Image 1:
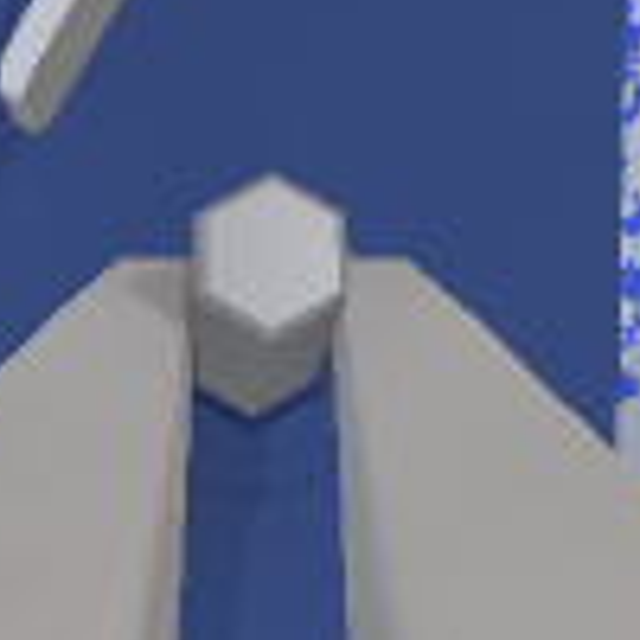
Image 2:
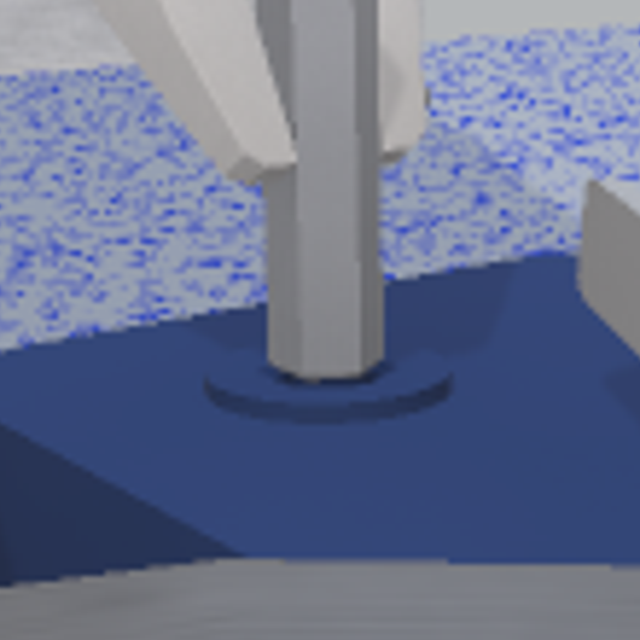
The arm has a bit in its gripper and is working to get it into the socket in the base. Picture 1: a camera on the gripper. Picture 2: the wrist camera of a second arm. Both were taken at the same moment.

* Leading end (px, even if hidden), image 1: (252, 350)
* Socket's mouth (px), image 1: (252, 350)
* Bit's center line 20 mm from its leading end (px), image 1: (263, 296)
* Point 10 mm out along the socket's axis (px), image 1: (253, 331)
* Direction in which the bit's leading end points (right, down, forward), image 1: [-0.04, 0.19, 0.98]
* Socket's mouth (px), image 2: (326, 369)
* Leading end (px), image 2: (326, 365)
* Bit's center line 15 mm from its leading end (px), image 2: (321, 182)
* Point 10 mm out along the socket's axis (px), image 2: (323, 246)
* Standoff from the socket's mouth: 0 mm
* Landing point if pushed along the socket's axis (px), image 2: (326, 369)
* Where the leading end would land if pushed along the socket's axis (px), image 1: (252, 350)
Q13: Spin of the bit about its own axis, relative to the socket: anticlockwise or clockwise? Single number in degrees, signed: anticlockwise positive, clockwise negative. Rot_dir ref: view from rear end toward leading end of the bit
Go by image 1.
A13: 3
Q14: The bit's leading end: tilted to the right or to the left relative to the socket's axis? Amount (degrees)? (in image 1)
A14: 1° left
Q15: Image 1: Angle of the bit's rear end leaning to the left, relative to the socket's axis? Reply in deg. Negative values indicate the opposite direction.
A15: -1
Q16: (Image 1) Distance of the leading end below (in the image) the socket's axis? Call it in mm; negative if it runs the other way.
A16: 0
